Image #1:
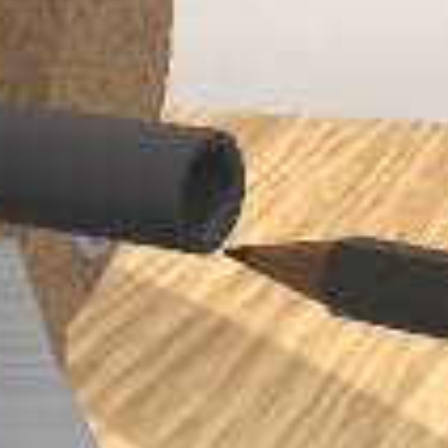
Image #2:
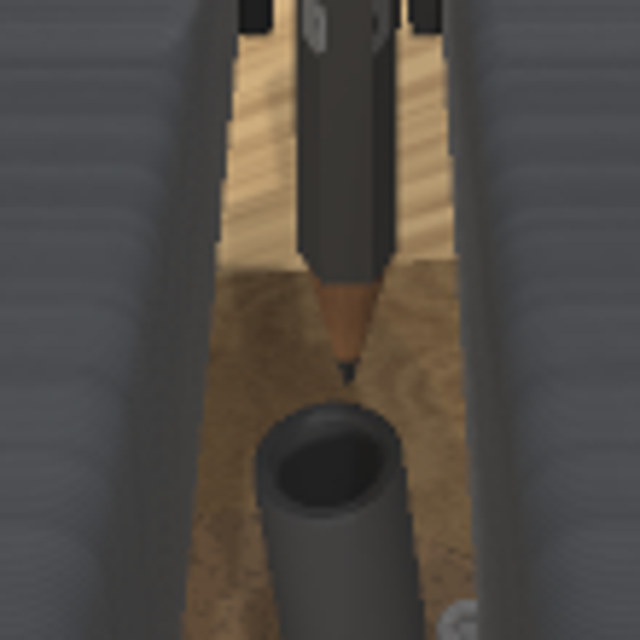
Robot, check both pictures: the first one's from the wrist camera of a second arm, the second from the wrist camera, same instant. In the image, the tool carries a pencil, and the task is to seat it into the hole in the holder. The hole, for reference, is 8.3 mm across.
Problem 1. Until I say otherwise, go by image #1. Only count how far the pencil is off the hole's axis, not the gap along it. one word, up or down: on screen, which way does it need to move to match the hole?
up

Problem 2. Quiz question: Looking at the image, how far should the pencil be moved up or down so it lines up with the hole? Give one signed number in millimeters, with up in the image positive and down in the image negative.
+5.2 mm

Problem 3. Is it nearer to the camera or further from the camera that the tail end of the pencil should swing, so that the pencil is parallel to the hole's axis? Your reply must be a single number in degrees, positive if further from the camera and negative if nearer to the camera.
6

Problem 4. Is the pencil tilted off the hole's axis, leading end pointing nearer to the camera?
no
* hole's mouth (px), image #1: [213, 192]
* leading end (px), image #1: [226, 251]
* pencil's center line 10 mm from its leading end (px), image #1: [314, 268]
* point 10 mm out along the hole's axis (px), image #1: [305, 206]
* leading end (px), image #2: [348, 381]
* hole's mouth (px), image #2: [327, 458]
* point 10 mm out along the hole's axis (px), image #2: [312, 364]
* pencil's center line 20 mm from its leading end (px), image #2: [347, 185]
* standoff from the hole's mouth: 2.9 mm
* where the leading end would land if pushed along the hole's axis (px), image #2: [352, 407]
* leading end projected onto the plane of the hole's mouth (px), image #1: [200, 247]

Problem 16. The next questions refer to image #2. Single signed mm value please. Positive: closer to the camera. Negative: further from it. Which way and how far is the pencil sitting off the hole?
-4.6
